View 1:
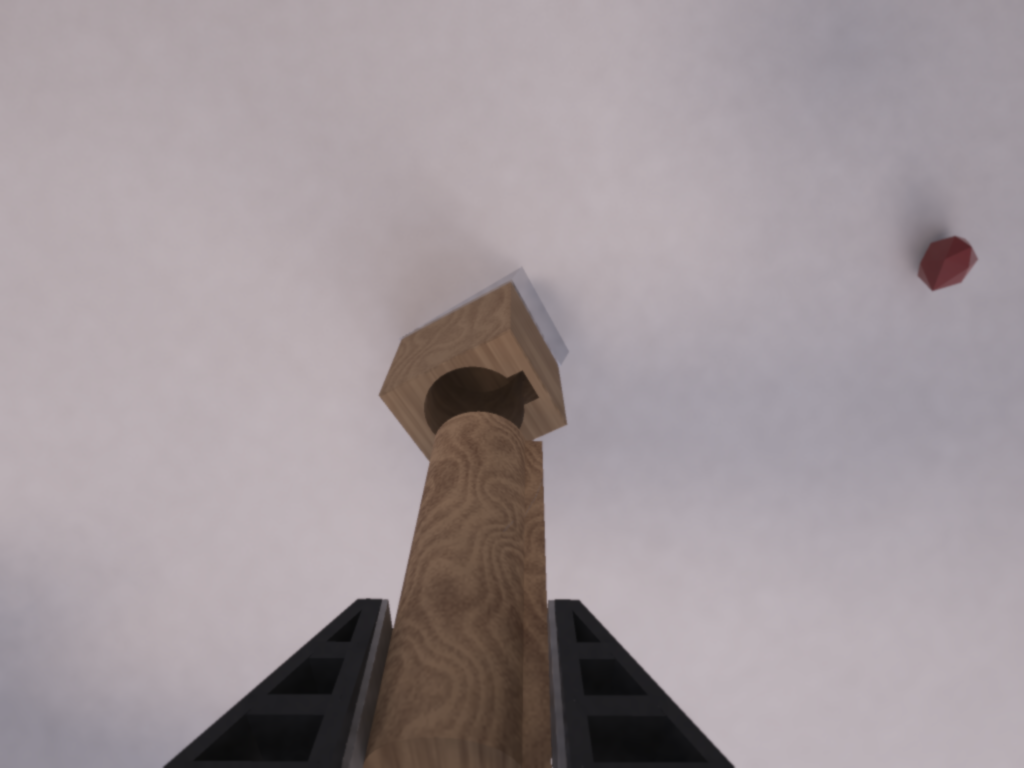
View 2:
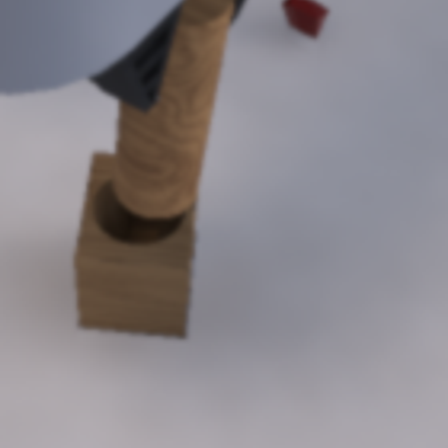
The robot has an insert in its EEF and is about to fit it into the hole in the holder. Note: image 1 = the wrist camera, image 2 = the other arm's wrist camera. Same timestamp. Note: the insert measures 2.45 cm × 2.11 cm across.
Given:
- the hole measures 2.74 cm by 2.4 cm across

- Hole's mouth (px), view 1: [474, 411]
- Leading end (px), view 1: [480, 449]
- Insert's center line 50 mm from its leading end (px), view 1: [456, 663]
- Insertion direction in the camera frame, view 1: [0.00, -0.49, 0.87]
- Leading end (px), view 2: [155, 182]
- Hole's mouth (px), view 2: [139, 207]
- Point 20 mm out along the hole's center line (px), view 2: [139, 155]
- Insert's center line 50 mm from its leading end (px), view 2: [174, 41]
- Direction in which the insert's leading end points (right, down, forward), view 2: [0.00, 0.52, 0.85]
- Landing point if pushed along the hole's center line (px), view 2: [155, 208]
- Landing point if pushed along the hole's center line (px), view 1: [482, 423]
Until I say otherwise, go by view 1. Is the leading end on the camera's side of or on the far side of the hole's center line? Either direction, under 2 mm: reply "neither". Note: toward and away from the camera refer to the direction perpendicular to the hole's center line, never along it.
Far side
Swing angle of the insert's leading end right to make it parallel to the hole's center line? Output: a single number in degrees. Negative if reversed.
-0.8
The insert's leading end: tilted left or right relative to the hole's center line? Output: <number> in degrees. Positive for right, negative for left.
0.8
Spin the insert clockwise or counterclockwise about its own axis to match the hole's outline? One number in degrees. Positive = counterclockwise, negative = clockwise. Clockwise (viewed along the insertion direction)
28.9
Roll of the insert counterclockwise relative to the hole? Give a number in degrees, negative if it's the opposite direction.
-28.9
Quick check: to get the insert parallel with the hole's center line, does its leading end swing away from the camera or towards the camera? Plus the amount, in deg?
Away, 5.0 degrees
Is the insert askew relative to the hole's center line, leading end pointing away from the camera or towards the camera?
Towards
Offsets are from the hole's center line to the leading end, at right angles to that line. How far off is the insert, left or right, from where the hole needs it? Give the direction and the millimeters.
2.3 mm right
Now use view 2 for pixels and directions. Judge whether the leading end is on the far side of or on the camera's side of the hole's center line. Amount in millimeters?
Camera's side, 0.4 mm
